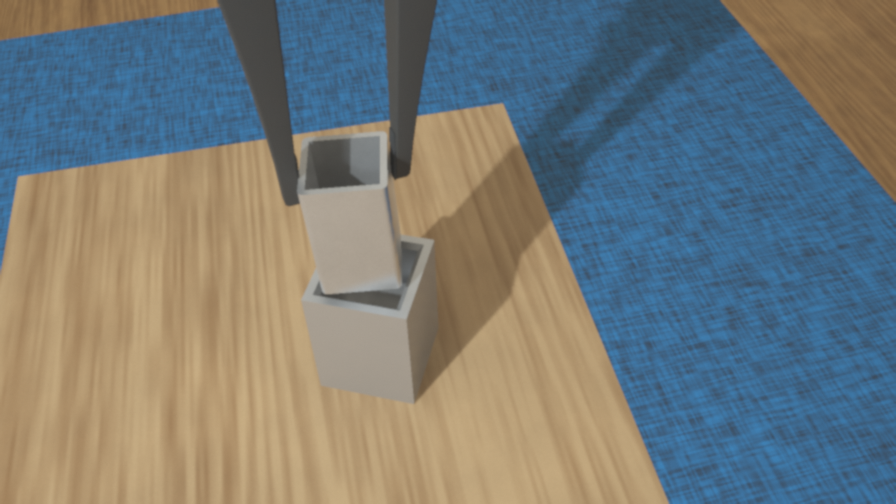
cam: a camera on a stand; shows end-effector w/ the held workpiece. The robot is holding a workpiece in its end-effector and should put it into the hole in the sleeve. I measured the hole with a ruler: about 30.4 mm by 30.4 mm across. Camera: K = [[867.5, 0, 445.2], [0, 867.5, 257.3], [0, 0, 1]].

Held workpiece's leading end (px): (362, 261)
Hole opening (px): (369, 269)
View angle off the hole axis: 42.0 deg
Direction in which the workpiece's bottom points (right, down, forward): [0.06, 0.68, 0.73]
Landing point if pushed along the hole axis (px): (363, 268)
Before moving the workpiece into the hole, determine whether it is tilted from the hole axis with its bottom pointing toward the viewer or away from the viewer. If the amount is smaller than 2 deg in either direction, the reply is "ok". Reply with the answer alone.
ok
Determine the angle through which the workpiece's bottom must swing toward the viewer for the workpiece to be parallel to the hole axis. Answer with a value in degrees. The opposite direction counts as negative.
-0.8
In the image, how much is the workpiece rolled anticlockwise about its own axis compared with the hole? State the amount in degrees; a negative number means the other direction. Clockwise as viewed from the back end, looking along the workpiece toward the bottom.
16.9
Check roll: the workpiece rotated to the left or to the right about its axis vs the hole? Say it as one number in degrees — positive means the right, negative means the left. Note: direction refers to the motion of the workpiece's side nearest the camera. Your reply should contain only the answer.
16.9
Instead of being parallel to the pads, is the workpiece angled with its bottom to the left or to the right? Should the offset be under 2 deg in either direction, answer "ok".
Right
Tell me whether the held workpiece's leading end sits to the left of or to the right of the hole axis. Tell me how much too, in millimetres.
2.3 mm left
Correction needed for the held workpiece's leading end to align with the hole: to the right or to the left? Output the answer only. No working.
Right
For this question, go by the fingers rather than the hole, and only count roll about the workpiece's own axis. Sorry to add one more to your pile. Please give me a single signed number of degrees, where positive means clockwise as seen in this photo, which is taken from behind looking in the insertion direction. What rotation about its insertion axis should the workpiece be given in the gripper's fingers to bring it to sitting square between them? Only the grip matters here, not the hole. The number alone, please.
-19.6
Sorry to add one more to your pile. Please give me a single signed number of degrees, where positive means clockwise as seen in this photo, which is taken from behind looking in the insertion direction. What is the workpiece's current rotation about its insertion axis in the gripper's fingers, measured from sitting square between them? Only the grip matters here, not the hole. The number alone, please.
19.6
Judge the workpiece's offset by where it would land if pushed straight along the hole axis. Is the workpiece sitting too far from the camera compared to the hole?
Yes
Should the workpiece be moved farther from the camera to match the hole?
No
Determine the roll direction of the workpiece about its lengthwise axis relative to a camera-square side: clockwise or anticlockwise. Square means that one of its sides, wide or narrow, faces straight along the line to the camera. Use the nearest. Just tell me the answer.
Clockwise
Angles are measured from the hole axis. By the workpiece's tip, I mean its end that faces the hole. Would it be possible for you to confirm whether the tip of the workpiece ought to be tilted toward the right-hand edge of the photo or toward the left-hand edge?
It ought to be tilted toward the left-hand edge.
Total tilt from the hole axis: 2.1 deg
